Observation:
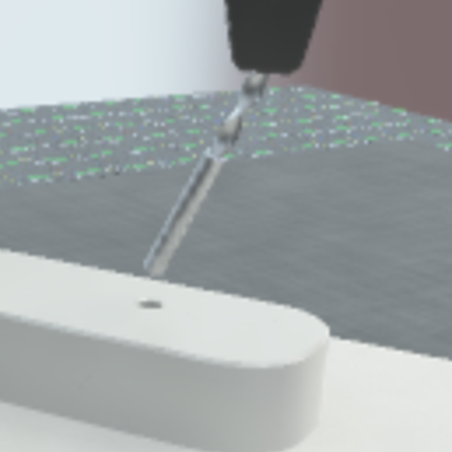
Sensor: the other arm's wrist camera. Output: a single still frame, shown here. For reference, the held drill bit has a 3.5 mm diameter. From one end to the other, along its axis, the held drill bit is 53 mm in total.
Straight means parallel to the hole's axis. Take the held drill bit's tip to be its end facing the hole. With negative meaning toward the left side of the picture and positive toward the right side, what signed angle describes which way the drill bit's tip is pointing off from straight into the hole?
-22°

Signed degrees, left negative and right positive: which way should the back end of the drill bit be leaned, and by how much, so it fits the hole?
-22°

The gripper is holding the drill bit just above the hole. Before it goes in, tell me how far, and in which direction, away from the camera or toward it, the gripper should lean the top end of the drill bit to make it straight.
14 degrees, away from the camera

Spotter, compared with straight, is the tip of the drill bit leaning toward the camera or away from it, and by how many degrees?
Away from the camera, 14°

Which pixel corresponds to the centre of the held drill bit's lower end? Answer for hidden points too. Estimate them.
(152,270)

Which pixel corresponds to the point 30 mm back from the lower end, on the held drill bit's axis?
(234,121)

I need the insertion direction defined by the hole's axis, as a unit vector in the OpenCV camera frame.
[-0.08, 0.96, 0.26]

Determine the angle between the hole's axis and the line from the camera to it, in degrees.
72°

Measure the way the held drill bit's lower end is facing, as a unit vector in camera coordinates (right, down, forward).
[-0.46, 0.78, 0.42]

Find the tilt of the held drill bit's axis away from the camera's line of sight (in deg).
61°

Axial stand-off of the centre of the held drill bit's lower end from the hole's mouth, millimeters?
6 mm

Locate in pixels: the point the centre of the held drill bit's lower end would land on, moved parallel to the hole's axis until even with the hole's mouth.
(150,303)

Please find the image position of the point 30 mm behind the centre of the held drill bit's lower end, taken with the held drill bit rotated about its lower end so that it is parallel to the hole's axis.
(163,89)

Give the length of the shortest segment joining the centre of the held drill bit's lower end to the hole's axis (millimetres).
0 mm
